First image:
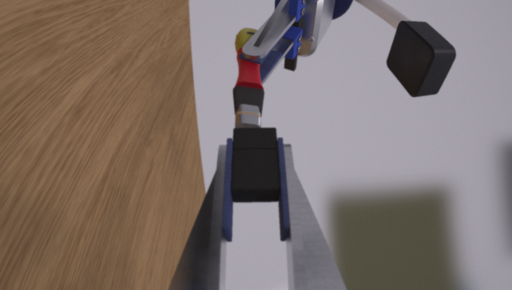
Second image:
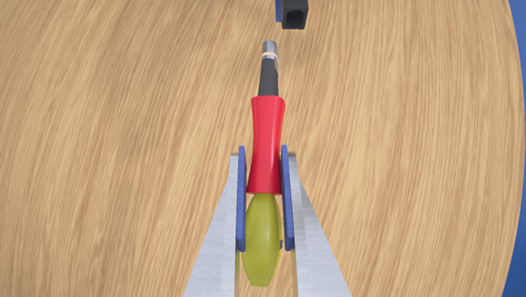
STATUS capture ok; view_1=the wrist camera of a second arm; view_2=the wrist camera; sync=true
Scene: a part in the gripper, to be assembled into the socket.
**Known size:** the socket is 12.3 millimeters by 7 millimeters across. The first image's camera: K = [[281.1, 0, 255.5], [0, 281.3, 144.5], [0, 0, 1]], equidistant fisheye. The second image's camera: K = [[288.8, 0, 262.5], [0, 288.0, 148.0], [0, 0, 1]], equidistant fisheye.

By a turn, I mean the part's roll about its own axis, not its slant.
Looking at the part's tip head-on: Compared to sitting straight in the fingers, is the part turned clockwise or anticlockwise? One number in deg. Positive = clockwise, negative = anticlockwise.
11
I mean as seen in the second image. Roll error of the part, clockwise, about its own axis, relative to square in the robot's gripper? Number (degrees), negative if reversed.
-11
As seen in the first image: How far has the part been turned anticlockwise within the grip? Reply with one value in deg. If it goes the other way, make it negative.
-11
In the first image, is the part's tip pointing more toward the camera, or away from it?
toward
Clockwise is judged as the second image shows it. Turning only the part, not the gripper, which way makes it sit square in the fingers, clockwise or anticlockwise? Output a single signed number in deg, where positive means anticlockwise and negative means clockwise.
-11
